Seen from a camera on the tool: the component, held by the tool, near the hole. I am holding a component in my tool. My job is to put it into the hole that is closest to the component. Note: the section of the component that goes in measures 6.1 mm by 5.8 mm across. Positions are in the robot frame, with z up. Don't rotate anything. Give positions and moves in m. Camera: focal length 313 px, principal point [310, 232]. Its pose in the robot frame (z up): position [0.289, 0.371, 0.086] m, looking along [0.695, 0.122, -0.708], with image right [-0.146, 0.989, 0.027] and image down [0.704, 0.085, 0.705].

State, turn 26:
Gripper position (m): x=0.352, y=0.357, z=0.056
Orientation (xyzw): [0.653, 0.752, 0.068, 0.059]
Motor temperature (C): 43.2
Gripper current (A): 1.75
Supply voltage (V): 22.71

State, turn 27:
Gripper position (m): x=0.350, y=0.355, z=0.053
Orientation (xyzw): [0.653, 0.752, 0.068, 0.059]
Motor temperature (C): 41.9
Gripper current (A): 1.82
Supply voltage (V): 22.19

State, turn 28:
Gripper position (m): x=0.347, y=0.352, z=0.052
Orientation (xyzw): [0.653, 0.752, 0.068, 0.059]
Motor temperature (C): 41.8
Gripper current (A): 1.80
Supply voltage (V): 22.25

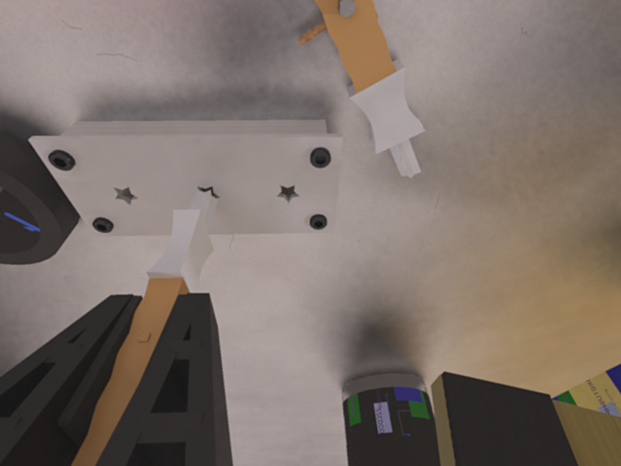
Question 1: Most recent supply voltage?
22.25 V
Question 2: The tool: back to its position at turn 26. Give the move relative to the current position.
x=0.005, y=0.005, z=0.004
